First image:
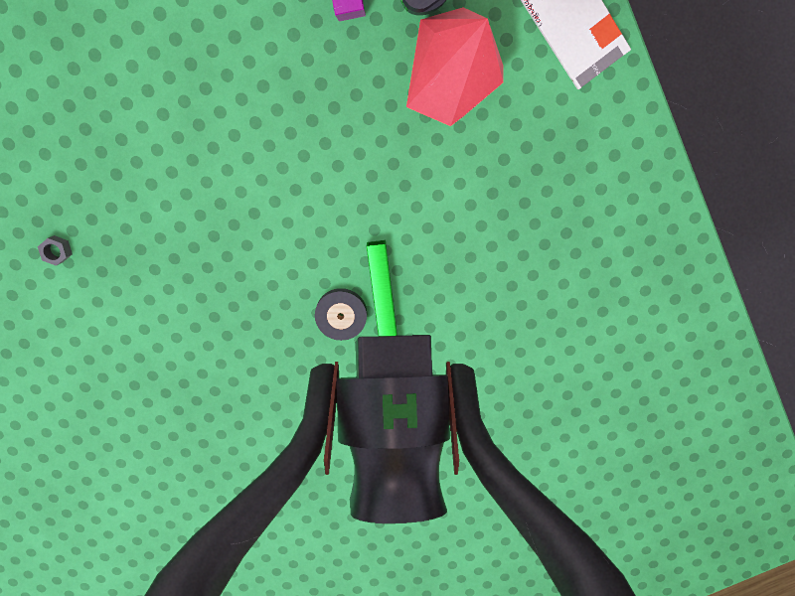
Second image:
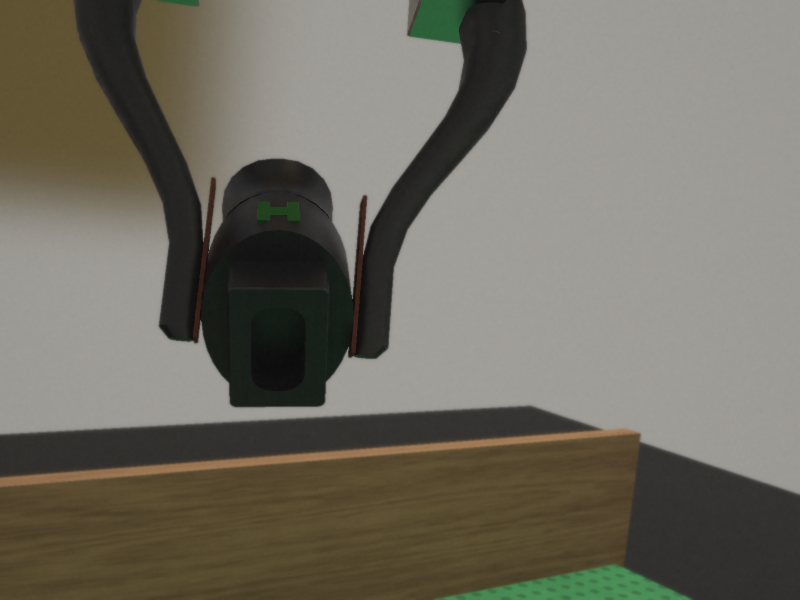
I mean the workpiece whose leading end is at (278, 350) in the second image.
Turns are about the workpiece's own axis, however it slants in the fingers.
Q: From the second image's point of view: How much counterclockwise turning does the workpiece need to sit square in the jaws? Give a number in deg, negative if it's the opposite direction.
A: -5.4
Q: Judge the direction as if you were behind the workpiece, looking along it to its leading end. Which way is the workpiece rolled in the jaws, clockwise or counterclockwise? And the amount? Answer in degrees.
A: Clockwise, 5.4 degrees
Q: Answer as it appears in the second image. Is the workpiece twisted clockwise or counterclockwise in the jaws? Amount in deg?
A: Counterclockwise, 5.4 degrees
